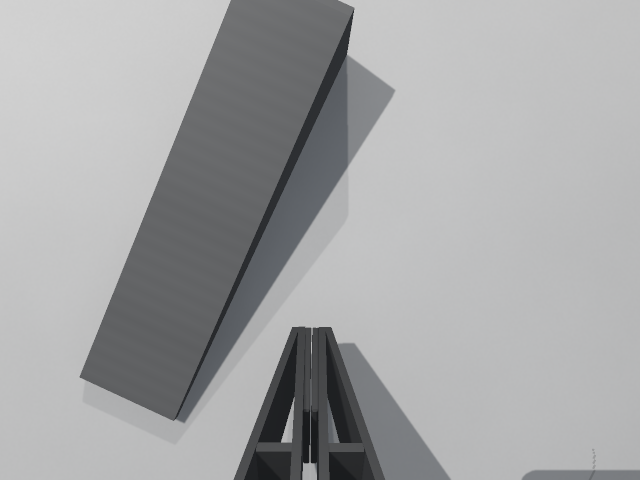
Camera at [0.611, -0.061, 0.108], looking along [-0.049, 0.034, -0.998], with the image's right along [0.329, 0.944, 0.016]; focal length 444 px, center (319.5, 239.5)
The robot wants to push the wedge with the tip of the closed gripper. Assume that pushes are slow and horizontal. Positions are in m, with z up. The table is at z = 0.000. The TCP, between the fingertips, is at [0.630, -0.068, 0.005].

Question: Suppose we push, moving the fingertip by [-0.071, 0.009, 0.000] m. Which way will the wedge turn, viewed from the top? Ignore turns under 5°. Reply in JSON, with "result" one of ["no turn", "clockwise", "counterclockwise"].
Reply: {"result": "counterclockwise"}

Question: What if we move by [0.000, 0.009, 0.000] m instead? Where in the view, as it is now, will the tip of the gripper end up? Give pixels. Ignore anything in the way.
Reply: [348, 340]
